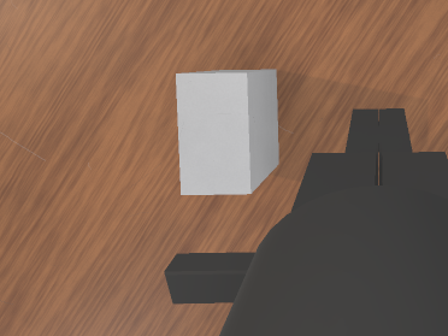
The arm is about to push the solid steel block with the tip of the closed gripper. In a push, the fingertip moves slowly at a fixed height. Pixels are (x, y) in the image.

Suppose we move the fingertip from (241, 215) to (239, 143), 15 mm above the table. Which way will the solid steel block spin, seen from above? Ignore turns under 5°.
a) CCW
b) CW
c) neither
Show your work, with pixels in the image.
In the image, it goes mostly up.
The center of mass is at (234, 124). Projected to the push's height, it's at (238, 123).
The push's line passes through the center of mass.
Pushing up, through the center of mass, slides it with almost no turn.
Answer: c
